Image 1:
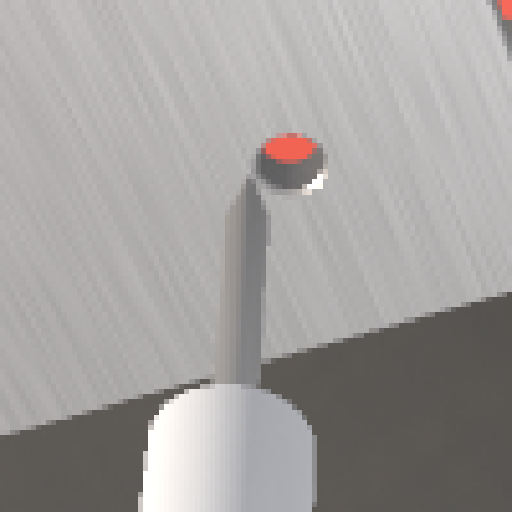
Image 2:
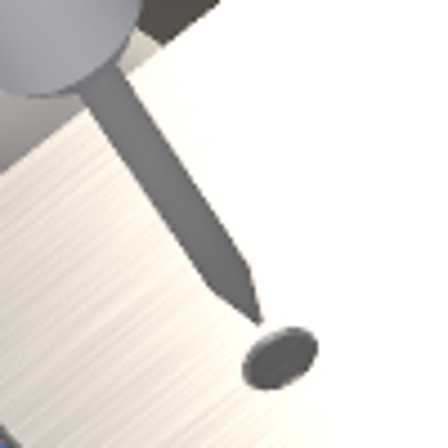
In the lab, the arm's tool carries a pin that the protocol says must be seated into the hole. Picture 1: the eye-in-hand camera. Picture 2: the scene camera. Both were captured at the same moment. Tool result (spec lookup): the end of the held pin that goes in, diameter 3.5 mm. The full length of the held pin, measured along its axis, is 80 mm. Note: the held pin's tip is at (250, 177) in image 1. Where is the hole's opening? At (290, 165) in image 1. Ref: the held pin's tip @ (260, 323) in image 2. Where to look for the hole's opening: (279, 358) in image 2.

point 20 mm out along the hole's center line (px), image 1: (296, 318)
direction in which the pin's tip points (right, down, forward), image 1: [0.06, -0.56, 0.82]
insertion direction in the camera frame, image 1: [0.02, -0.50, 0.87]
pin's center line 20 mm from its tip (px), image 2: (134, 135)
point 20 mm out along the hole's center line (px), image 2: (174, 170)
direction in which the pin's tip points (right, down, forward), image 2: [0.47, 0.52, 0.71]
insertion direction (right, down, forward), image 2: [0.40, 0.51, 0.76]
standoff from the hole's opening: 1 mm
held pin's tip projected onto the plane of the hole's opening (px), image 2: (265, 333)
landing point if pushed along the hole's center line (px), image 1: (250, 170)
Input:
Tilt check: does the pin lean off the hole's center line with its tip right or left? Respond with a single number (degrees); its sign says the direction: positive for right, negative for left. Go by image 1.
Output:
3
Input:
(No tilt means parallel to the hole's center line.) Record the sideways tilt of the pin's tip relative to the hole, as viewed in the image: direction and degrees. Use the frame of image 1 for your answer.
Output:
Right, 3°
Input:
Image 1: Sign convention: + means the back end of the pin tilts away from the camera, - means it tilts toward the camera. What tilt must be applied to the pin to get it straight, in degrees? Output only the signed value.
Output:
-4
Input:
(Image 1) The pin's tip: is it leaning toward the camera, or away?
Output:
toward
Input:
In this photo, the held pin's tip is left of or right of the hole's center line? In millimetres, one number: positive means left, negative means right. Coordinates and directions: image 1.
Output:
3
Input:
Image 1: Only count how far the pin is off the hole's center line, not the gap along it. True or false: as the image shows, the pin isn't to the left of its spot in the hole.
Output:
False
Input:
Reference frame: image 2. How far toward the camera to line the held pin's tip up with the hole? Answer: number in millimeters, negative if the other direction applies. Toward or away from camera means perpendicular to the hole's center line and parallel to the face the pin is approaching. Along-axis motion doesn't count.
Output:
3
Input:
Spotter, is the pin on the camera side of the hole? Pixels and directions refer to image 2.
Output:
No
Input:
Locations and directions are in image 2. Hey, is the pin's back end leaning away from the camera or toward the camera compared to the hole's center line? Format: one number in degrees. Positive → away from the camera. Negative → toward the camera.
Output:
3
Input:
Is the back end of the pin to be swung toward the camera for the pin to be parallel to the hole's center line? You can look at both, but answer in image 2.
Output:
yes
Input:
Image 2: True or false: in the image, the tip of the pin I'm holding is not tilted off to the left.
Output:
True
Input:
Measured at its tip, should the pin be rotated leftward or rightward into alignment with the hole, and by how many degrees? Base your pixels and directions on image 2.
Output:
Leftward, 4°
